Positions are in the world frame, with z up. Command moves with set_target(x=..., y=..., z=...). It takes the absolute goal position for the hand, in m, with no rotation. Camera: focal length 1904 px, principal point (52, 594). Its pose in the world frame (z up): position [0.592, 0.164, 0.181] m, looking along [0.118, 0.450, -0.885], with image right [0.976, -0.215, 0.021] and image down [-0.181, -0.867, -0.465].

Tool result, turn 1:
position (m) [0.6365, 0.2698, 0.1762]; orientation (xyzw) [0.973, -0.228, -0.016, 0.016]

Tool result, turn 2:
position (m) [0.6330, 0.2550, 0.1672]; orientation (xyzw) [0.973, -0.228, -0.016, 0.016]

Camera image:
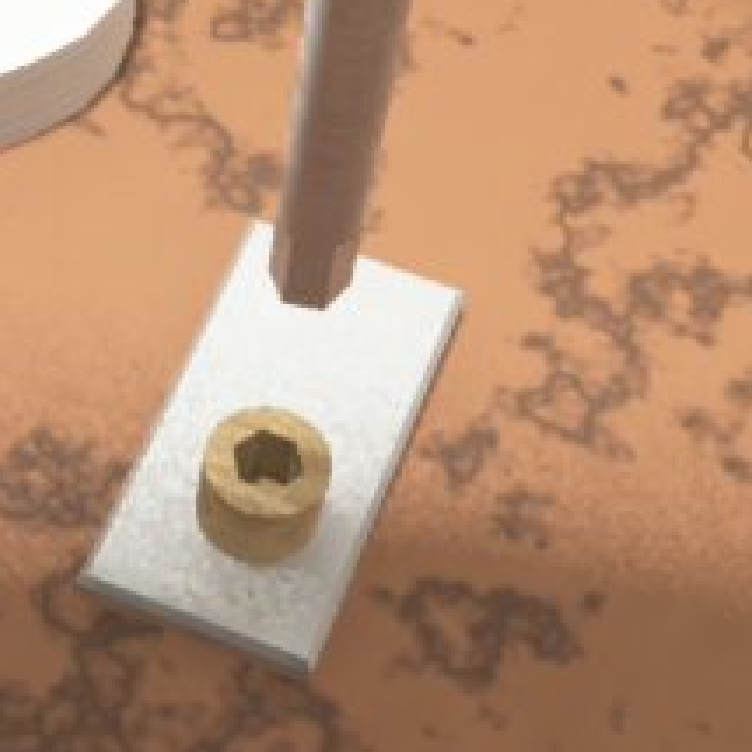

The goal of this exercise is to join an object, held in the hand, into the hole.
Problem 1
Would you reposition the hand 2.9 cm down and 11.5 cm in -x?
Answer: set_target(x=0.5180, y=0.2550, z=0.1382)
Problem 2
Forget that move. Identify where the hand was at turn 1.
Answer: [0.6365, 0.2698, 0.1762]
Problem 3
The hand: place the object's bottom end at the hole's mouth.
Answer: set_target(x=0.6330, y=0.2549, z=0.1371)
